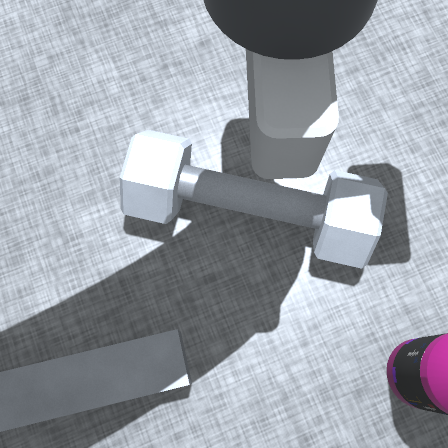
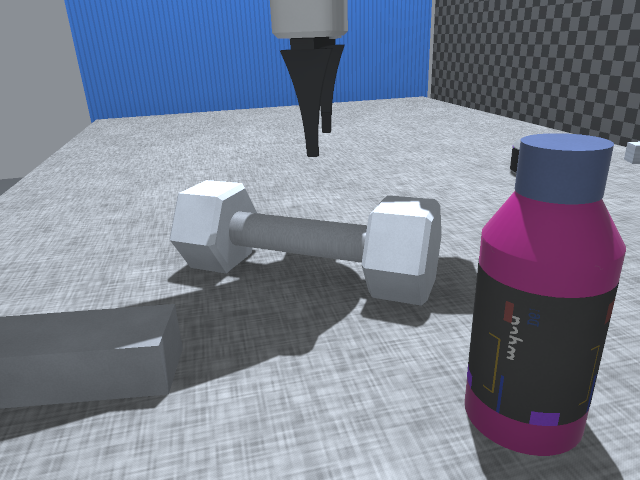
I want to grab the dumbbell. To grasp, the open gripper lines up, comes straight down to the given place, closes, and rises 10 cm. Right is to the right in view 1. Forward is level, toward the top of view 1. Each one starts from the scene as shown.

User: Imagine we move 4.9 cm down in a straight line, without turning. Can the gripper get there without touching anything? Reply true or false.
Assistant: false

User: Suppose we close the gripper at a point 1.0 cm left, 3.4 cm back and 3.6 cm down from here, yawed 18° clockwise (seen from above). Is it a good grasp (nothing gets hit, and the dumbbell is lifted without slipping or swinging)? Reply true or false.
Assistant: false
